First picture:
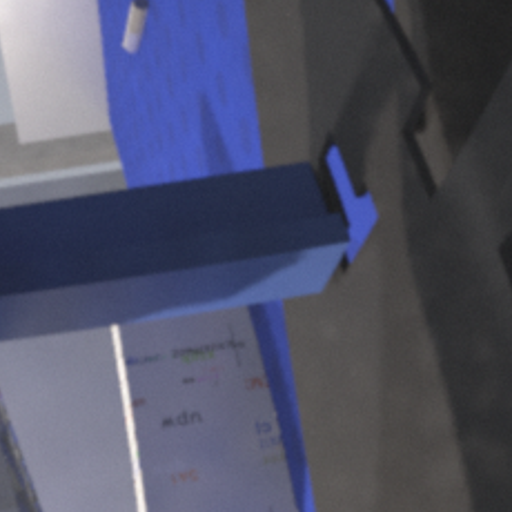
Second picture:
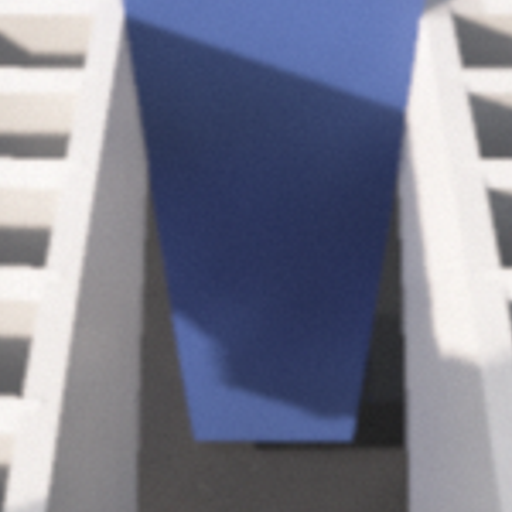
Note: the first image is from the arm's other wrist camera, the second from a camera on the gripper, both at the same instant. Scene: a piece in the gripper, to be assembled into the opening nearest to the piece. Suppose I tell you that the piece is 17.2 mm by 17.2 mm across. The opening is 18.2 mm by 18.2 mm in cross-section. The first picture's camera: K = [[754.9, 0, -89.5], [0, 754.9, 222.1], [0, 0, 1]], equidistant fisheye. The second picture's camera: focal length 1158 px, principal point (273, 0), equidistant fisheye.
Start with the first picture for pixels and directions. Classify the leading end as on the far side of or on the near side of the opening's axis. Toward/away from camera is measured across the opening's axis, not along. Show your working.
The first picture: leading end at (323, 219), opening at (341, 194)
The second picture: leading end at (273, 371), opening at (333, 375)
Let g be the gap along the axis, d the offset away from the first picture's camera, and s the offset downward in the first picture
s ≈ 3.2 mm
In the first picture it looks 3.6 mm out along the axis: 0.93 g + 0.38 d - 0.01 s = 3.6
In the second picture it looks -6.9 mm across the axis (right is positive): -0.94 d - 0.34 s = -6.9
Solving: g = 1.4 mm, d = 6.2 mm
Final answer: far side
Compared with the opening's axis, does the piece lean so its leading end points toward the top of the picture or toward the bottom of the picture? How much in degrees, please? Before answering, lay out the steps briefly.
Leading end at (323, 219)
30 mm back along its center line: (141, 247)
If it were straight, that would be at (141, 247)
The difference has a component of 0.0 px toward the top of the picture
At about 6.56 px/mm, that's 0.0 / 6.56 = 0.0 mm
Its tail end leans asin(0.0 / 30) = 0° that way
Final answer: 0 degrees
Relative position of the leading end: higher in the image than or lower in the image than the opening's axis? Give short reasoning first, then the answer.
Leading end at (323, 219), opening at (341, 194)
Gap along the axis ≈ 1.4 mm
Pushed straight in, it lands at (330, 217)
Its miss has a component of 21.0 px toward the bottom of the picture
Scale that way ≈ 6.55 px/mm
Offset = 21.0 / 6.55 = 3.2 mm
Final answer: lower
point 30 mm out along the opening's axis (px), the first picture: (152, 224)
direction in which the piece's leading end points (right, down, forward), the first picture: [0.97, -0.15, -0.18]
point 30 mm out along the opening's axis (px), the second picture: (348, 253)
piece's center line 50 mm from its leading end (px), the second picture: (273, 122)
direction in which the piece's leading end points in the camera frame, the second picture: [0.00, 0.66, 0.76]
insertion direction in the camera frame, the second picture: [0.00, 0.66, 0.76]
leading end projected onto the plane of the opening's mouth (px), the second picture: (273, 376)
